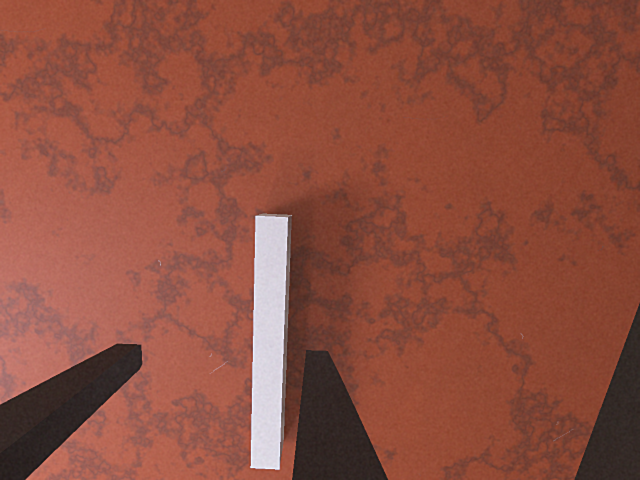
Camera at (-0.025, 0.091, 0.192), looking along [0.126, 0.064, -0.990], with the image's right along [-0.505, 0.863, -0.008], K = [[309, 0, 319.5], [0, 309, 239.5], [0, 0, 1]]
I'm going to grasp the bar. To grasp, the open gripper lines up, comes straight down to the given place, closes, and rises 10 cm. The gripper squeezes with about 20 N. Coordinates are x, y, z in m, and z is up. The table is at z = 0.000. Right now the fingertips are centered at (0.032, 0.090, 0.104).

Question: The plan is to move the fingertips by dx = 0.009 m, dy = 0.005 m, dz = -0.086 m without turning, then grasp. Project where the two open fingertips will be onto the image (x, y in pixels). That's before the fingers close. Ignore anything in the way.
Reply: (228, 295) and (313, 298)

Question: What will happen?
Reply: It's held firmly, and lifts cleanly.

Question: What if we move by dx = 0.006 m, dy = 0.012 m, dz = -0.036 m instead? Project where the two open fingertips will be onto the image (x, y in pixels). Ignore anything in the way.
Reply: (210, 335) and (327, 339)

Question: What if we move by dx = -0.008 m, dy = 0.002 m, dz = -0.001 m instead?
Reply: (160, 334) and (325, 339)

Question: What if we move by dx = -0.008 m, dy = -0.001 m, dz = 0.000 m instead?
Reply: (150, 329) and (316, 335)

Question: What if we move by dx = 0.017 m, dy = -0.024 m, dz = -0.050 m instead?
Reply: (140, 305) and (247, 309)
